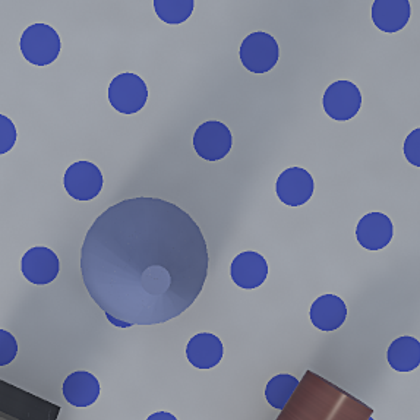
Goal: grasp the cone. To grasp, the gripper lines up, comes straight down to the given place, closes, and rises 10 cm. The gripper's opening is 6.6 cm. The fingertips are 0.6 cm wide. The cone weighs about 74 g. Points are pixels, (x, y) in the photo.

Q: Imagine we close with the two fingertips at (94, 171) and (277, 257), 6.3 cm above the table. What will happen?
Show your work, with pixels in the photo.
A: Way in: clear.
Between the pads: nothing. They close 0.8 cm to the side of it.
Answer: The fingers miss it, and close on air.
